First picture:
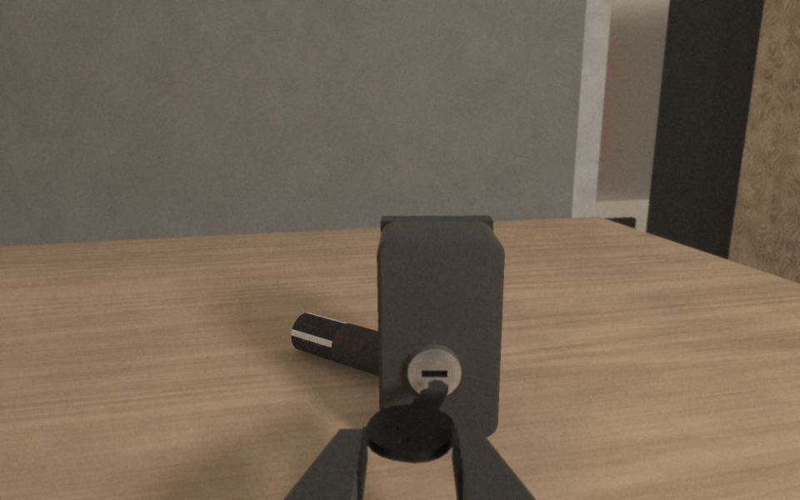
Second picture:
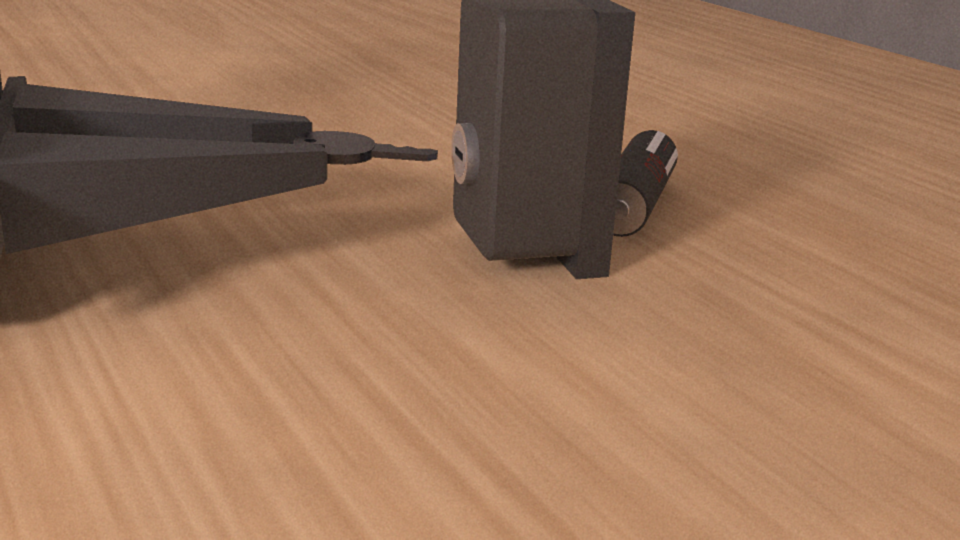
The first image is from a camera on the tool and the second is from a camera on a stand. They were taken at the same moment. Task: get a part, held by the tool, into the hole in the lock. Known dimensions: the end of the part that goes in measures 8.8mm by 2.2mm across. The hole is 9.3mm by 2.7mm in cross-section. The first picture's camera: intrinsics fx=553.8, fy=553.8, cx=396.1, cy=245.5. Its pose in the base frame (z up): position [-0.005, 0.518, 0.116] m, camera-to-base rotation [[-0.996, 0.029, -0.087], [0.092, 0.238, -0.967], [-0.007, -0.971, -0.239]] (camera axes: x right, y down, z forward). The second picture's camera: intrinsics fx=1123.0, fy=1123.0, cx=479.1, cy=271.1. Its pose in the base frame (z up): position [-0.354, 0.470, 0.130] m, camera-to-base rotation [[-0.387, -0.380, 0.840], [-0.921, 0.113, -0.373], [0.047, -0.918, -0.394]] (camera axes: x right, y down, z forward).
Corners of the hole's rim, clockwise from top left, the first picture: [421, 370], [447, 370], [447, 377], [421, 377]
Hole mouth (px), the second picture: [459, 153]

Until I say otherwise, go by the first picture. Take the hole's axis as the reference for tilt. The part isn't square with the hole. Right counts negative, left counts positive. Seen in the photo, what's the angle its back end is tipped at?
17°

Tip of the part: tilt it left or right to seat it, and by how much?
Left by 17°

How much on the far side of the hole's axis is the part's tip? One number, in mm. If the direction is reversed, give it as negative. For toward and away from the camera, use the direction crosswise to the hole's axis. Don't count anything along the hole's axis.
-0.1
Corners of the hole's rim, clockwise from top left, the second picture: [455, 145], [463, 154], [462, 162], [455, 153]
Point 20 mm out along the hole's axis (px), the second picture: [398, 156]
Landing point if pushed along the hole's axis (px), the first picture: [436, 373]
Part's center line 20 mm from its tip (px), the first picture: [422, 410]
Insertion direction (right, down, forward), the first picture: [0.02, -0.24, 0.97]
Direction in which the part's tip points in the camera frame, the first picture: [0.31, -0.20, 0.93]
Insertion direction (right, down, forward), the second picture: [0.96, -0.07, 0.28]
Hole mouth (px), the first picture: [434, 373]

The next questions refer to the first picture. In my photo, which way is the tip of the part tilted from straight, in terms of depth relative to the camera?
Away from the camera

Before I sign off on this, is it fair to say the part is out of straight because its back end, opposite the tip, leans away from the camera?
No
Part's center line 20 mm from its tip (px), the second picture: [375, 150]
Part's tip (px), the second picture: [437, 154]
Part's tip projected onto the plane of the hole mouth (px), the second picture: [459, 153]
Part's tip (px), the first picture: [437, 382]
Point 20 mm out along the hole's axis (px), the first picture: [437, 402]
